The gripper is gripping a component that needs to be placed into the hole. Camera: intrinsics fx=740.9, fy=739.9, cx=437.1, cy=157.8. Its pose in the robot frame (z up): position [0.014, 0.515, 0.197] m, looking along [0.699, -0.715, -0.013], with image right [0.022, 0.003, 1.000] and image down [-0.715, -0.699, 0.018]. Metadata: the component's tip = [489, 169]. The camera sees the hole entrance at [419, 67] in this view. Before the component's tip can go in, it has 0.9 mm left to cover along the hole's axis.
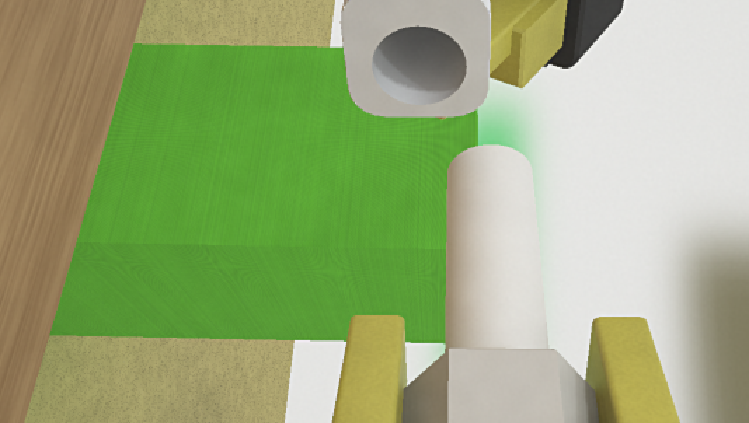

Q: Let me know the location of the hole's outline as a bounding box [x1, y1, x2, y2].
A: [372, 26, 466, 104]
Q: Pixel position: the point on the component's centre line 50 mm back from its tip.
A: [496, 335]
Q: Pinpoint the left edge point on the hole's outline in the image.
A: [372, 67]
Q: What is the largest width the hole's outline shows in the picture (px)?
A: 95 px
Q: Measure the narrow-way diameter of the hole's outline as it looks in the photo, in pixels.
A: 78 px
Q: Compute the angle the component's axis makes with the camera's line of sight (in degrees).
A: 47°
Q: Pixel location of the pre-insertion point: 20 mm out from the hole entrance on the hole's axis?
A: [415, 119]
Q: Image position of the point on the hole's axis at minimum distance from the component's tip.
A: [419, 69]
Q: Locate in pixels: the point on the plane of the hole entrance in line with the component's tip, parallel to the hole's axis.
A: [489, 166]
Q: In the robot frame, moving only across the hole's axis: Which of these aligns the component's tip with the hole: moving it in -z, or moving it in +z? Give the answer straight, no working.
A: -z
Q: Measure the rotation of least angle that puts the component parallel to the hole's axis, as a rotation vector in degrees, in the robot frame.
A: [0, 0, -5]
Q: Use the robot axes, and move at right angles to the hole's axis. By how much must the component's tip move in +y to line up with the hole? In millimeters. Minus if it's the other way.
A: 31.5
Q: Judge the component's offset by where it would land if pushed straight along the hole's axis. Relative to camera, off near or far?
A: Far
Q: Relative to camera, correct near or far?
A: Near
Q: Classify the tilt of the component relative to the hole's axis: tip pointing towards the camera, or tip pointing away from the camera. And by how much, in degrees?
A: Towards, 5°
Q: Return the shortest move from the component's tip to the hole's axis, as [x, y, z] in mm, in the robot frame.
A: [2.3, 31.5, -18.3]
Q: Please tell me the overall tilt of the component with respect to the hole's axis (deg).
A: 5°
